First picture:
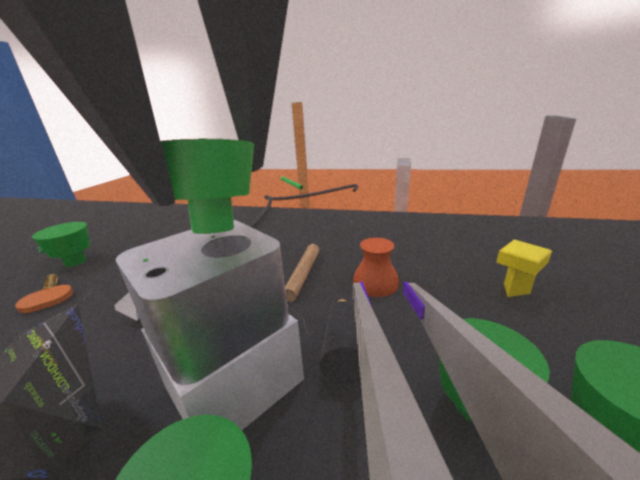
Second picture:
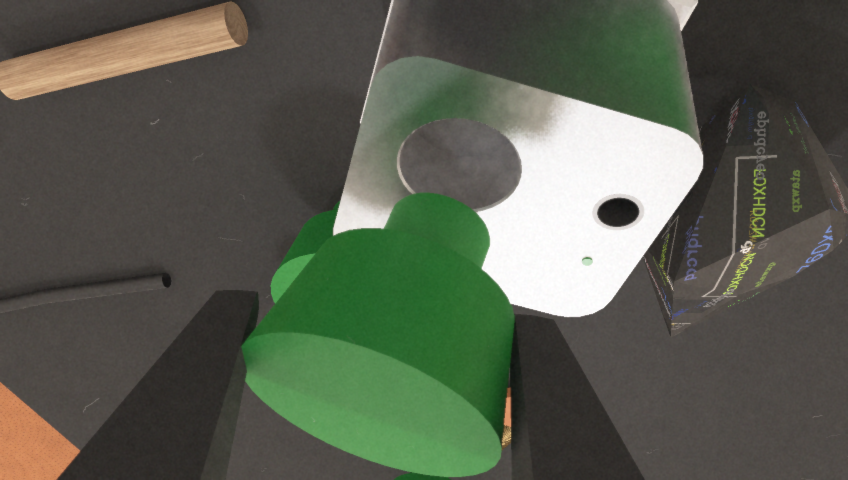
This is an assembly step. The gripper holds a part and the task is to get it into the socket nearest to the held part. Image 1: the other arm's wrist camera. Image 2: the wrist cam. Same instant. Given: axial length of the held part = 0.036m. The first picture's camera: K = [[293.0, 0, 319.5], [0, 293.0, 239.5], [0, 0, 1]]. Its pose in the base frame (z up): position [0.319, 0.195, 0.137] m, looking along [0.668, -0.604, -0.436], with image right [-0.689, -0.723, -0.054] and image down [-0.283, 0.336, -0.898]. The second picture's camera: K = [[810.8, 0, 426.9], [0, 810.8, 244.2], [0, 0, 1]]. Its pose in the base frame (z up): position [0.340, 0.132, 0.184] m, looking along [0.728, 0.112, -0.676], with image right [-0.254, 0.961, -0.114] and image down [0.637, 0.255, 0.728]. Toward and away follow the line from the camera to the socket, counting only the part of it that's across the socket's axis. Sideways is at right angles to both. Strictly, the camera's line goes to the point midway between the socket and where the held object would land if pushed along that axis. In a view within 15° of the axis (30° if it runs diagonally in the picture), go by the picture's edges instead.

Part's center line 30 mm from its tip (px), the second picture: (380, 375)
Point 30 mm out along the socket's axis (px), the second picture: (440, 308)
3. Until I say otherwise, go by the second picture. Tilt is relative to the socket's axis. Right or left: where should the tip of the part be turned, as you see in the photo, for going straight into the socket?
left
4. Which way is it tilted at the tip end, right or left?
right
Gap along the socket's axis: 4.4 mm
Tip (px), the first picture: (213, 230)
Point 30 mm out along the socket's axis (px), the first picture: (211, 176)
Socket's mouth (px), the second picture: (458, 168)
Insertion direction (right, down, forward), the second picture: [0.11, -0.73, 0.68]
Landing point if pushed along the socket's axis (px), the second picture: (444, 208)
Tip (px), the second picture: (442, 226)
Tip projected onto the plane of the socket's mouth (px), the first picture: (215, 239)
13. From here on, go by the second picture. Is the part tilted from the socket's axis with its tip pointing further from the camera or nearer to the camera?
Nearer
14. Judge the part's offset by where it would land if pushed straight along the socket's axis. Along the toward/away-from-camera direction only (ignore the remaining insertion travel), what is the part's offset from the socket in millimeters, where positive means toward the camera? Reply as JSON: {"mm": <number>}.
{"mm": -9.8}
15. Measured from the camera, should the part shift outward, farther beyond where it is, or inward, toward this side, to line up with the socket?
Inward
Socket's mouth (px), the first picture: (226, 245)
